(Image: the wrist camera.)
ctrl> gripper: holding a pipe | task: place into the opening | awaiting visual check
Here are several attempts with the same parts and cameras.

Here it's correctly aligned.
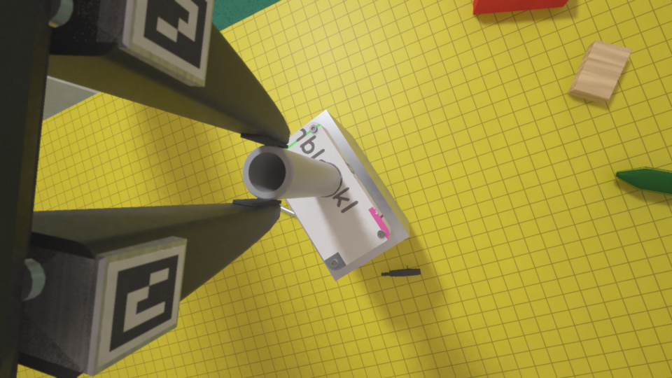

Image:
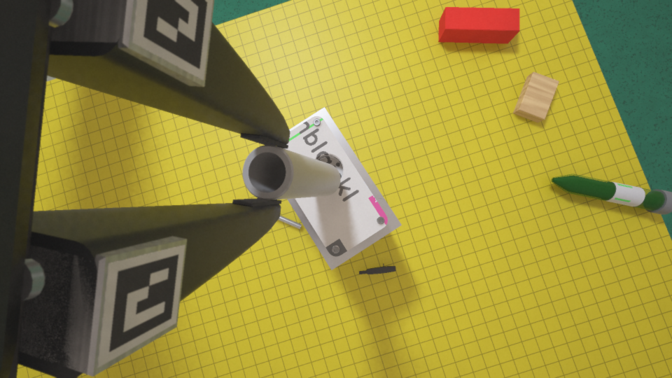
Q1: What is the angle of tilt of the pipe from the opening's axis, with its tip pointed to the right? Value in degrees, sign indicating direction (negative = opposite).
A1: 10.9

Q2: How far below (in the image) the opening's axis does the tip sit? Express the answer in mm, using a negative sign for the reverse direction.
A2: 8.5

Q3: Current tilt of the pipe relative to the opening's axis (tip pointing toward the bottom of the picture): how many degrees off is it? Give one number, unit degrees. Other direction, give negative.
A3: -4.1

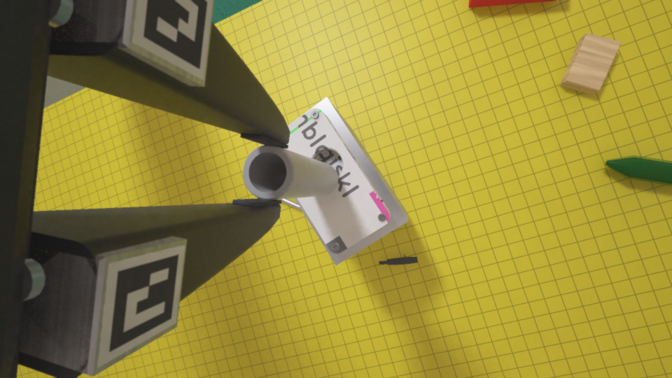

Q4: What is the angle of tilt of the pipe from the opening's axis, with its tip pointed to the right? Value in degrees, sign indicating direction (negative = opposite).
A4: 0.0

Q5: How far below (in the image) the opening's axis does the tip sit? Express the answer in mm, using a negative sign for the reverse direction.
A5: 10.4

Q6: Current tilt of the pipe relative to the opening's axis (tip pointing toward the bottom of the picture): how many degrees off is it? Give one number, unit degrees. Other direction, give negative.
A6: 0.0

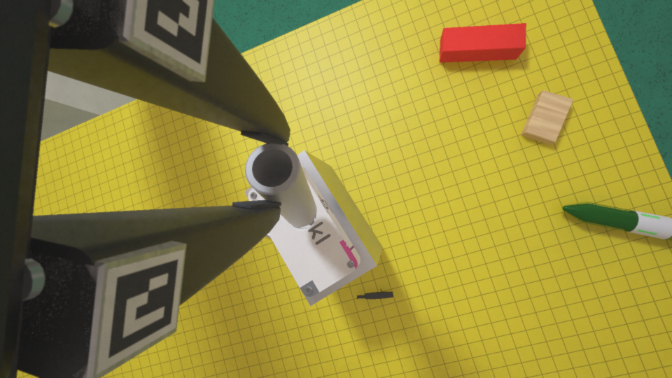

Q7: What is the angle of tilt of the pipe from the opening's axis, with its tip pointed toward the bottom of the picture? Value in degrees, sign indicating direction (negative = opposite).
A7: 11.6

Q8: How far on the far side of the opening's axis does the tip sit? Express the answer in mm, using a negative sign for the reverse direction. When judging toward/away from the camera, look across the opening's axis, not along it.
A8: -7.7

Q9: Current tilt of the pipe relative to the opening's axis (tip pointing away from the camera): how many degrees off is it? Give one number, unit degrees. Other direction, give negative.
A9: 11.0

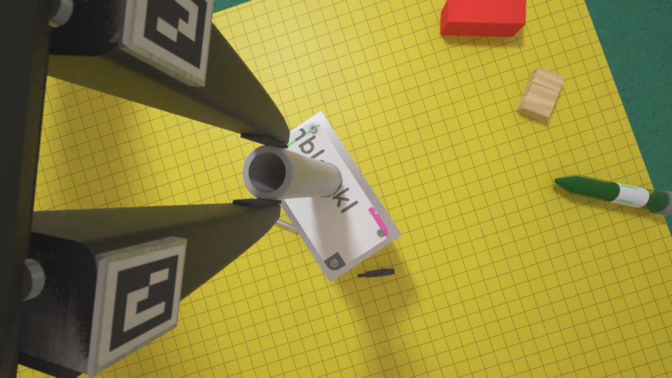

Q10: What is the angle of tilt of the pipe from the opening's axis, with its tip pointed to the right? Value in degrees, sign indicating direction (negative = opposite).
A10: 11.6

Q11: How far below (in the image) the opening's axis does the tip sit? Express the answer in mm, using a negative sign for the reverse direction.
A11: -0.1

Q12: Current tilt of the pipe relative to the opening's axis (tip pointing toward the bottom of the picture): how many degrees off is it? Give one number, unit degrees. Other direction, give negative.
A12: -1.5

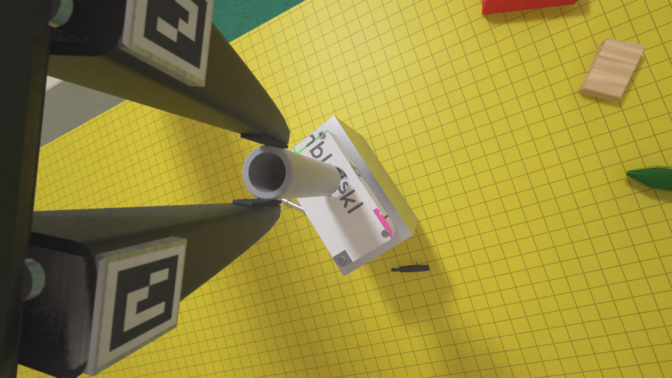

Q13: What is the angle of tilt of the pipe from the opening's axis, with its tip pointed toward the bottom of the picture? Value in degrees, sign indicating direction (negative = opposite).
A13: 1.3

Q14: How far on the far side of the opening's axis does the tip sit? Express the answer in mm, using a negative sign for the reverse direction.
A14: 0.4

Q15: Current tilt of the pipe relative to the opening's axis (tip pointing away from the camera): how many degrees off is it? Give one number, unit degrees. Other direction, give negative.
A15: 3.7

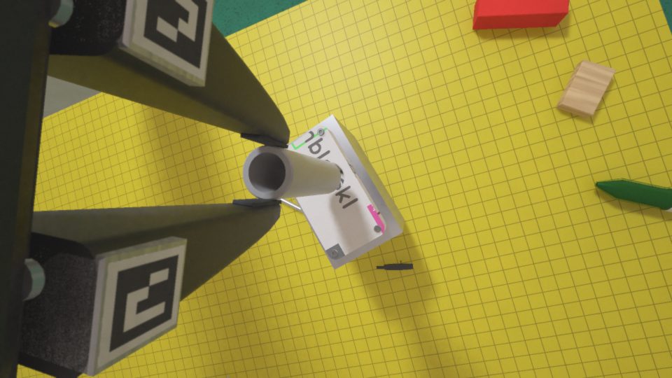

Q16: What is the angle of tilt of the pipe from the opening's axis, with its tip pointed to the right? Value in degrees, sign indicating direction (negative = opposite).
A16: 0.2

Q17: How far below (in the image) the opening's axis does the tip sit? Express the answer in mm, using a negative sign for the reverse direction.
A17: 0.7

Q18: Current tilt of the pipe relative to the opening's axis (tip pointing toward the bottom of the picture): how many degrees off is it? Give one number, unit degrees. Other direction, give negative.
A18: -1.0

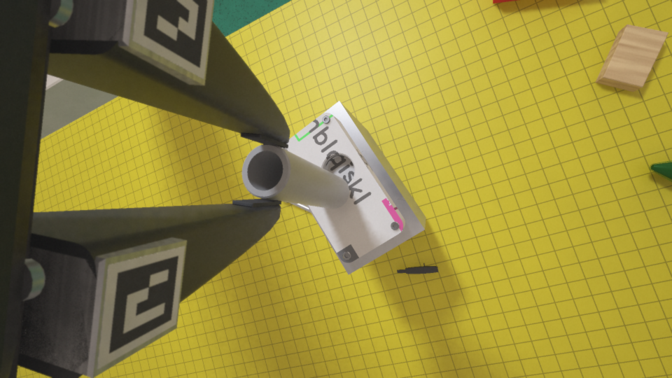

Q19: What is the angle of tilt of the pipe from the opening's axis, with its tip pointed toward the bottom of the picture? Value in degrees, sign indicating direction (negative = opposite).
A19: 5.4

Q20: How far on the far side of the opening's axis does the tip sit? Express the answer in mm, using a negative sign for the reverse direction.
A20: 0.8

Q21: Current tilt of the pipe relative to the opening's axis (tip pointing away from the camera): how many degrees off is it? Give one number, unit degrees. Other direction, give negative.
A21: -1.9
